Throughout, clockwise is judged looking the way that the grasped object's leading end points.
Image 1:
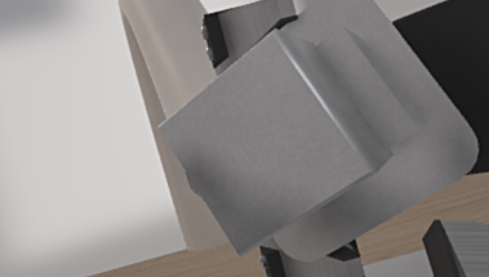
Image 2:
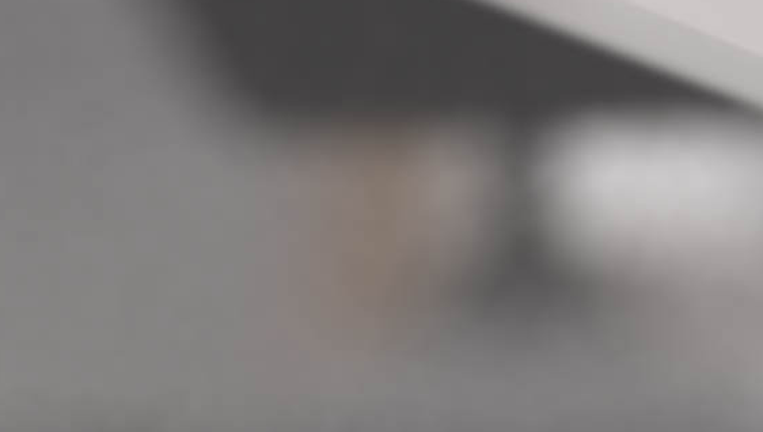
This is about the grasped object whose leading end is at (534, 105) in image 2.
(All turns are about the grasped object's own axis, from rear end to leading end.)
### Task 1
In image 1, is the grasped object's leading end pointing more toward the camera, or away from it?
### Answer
toward
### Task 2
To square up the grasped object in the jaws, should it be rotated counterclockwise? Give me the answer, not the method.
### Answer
yes
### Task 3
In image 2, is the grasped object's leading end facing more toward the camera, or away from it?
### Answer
away
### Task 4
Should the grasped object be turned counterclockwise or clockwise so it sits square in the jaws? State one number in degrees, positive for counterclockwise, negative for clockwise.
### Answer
+20
